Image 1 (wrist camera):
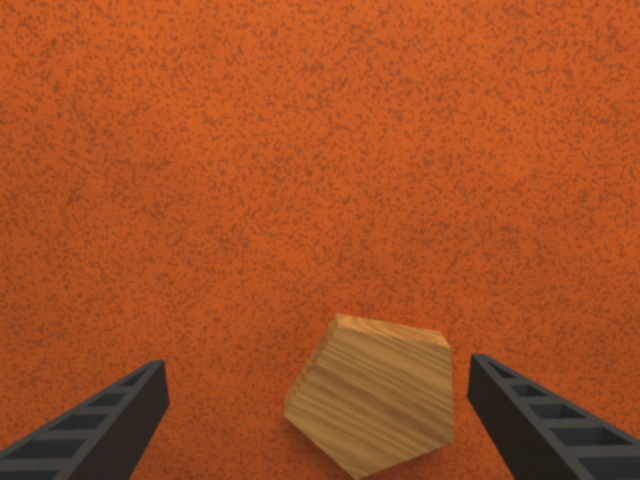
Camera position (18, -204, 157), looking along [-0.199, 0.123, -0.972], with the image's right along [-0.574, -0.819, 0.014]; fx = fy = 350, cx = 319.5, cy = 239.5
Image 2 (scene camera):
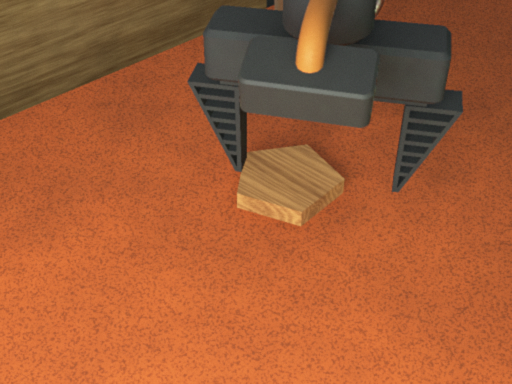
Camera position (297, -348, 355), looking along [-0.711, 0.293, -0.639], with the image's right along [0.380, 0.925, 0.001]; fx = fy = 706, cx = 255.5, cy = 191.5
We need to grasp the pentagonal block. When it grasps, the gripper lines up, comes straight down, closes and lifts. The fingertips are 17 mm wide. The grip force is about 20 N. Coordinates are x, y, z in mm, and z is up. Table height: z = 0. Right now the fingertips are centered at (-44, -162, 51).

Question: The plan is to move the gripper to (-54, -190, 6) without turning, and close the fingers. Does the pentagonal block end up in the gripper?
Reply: No.
